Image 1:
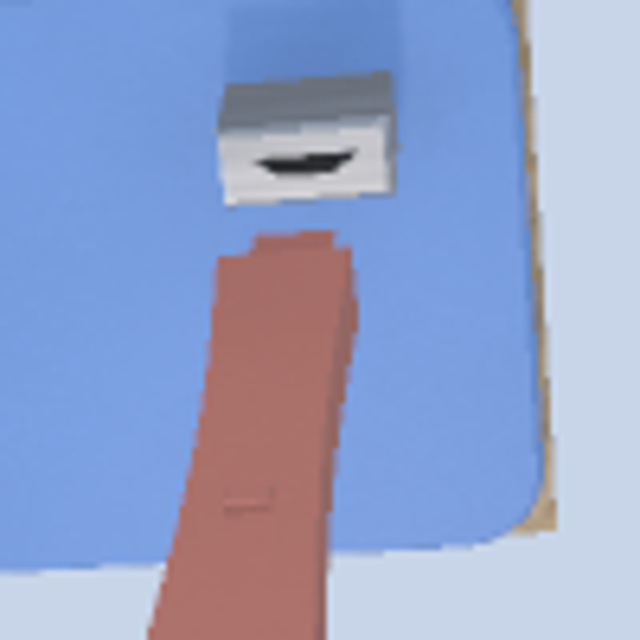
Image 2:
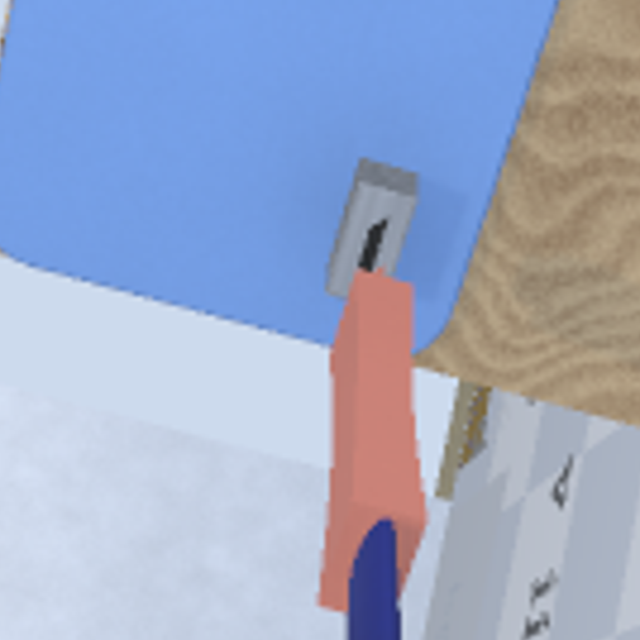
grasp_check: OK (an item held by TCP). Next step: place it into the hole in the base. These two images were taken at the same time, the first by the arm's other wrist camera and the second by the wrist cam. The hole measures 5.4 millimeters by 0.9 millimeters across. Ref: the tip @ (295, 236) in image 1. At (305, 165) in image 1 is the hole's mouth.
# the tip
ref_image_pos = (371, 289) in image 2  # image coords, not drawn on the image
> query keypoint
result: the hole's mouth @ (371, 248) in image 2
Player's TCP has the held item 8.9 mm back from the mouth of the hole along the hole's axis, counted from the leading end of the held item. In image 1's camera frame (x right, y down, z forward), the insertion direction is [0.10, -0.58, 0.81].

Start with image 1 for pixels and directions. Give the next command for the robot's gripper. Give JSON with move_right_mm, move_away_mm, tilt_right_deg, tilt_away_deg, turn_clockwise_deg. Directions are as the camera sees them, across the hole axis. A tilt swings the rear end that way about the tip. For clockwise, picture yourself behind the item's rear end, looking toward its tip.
{"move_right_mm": 0.1, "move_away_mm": 0.0, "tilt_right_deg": 0, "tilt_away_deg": 0, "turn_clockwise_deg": 0}
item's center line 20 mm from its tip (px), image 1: (269, 430)
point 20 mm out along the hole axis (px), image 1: (282, 338)
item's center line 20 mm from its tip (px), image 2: (371, 405)
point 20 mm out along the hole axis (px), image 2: (371, 350)
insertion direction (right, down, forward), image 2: [0.00, -0.46, 0.89]
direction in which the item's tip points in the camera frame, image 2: [0.00, -0.46, 0.89]
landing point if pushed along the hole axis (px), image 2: (371, 248)
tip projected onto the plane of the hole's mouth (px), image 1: (304, 165)

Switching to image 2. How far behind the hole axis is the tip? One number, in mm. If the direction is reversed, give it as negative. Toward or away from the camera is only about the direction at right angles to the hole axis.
0
